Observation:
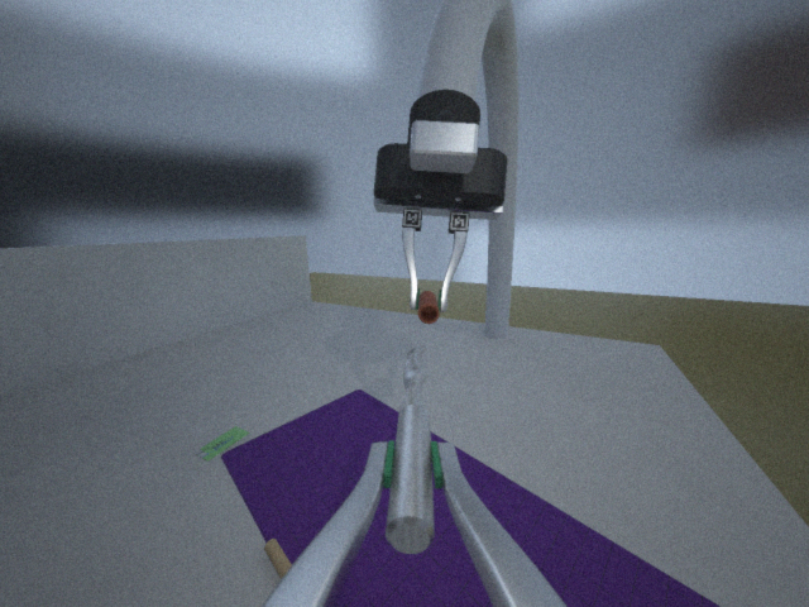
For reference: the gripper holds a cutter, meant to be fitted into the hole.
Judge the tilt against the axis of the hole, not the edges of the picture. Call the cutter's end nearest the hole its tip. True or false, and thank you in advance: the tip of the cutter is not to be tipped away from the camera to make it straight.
False

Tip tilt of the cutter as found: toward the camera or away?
As found, the tip is tilted 4° toward the camera.

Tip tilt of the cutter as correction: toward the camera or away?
As correction, the tip should be tilted 4° away from the camera.

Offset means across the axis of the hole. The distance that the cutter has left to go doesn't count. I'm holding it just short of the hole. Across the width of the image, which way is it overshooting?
To the left.

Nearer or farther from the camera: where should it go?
nearer
